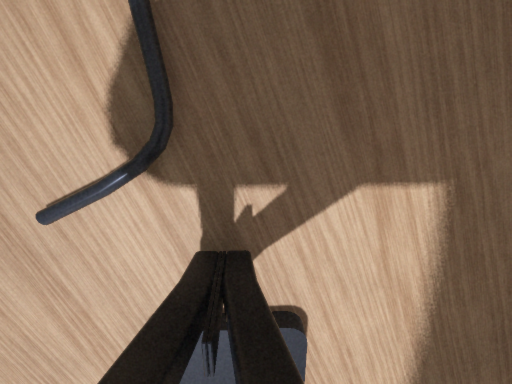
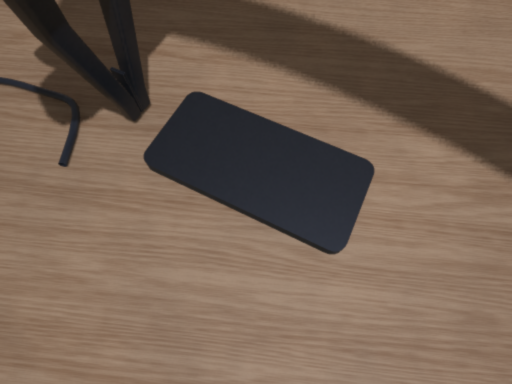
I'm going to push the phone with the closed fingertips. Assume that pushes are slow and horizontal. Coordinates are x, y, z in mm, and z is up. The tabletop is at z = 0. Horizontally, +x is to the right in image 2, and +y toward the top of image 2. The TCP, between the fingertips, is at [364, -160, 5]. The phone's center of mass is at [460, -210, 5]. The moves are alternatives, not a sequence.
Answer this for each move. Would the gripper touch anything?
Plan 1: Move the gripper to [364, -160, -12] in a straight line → Yes.
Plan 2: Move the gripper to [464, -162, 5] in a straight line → Yes.
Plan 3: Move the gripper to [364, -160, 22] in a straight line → No.
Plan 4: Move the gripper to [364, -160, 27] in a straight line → No.
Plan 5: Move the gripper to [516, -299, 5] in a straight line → Yes.
